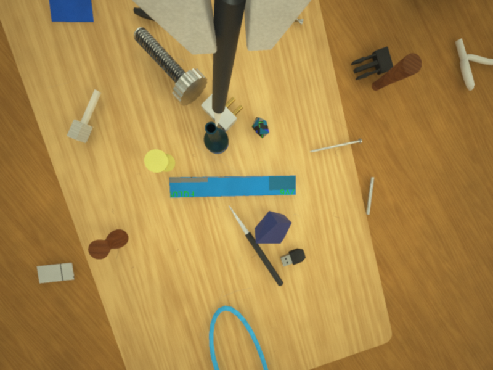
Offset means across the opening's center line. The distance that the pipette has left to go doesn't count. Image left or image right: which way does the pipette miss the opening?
Image right
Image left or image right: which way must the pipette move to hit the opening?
Image left
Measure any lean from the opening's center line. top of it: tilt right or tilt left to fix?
left
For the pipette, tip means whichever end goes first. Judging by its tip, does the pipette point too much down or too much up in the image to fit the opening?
down
